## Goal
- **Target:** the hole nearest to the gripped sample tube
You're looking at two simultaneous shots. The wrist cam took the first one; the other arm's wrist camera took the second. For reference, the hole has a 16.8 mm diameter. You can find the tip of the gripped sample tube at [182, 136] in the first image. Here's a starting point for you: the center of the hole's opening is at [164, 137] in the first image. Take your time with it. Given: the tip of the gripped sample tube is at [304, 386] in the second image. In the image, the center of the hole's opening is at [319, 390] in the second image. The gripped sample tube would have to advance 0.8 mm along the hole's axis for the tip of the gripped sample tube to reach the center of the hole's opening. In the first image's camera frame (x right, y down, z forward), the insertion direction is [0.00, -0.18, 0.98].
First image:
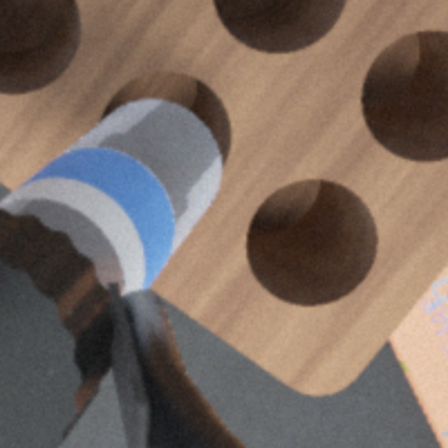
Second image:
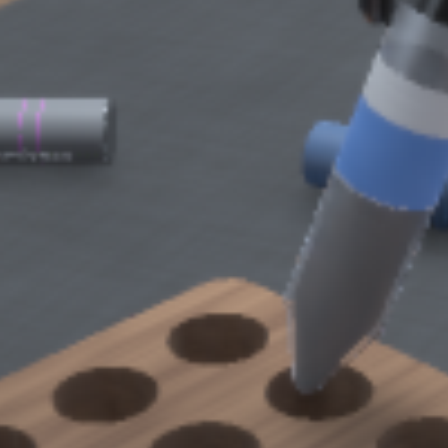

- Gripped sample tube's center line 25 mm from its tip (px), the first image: [130, 190]
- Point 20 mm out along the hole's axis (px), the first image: [184, 177]
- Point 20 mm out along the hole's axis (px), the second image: [315, 275]
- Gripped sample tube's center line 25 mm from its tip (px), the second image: [358, 250]
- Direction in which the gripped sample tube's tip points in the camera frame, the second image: [-0.35, 0.81, 0.47]
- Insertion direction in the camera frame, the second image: [0.00, 0.87, 0.49]
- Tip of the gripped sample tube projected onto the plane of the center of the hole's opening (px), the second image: [305, 390]
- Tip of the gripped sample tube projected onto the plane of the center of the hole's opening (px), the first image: [181, 134]
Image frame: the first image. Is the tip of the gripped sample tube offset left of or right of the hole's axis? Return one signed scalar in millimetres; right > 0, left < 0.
2.1
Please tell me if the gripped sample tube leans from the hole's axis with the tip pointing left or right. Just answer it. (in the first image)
Right
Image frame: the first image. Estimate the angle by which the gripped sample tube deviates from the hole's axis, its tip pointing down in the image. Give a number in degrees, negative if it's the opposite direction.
-1
